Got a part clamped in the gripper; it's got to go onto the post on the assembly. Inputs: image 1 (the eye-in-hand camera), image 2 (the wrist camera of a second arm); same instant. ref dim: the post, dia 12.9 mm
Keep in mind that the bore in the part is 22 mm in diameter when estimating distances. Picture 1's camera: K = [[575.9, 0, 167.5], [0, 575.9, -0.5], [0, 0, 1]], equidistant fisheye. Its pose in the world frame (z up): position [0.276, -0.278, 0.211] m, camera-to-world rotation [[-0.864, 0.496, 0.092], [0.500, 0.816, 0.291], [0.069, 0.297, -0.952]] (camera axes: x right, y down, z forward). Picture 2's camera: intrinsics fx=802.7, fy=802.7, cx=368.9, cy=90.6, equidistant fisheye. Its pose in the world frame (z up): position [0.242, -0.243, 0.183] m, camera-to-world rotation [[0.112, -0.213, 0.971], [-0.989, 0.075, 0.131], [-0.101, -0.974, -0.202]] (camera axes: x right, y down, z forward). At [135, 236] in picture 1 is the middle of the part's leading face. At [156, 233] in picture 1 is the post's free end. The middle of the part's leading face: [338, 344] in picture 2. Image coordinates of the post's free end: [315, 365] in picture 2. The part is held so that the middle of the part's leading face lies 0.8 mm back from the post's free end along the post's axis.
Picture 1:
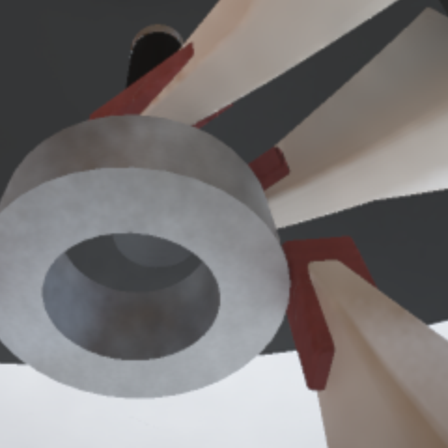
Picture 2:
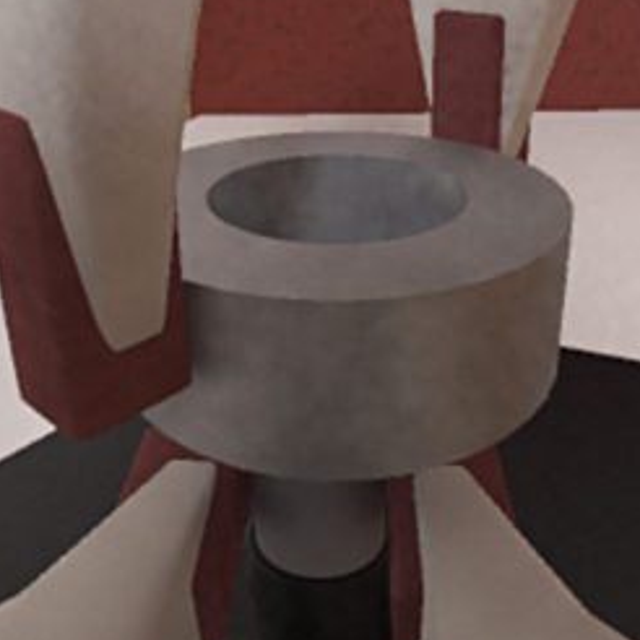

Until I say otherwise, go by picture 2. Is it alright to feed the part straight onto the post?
Yes. It's lined up and straight, so guide it straight on.

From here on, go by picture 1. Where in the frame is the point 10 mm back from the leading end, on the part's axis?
[132, 279]

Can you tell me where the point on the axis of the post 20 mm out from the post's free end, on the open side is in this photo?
[156, 327]

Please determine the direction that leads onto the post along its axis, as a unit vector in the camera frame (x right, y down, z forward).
[-0.01, -0.21, 0.98]

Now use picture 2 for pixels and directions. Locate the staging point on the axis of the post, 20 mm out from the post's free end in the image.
[311, 149]

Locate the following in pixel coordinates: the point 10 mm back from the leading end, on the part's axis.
[337, 244]

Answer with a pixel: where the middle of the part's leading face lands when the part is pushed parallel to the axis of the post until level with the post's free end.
[338, 351]

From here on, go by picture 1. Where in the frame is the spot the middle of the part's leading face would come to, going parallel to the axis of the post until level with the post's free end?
[135, 233]
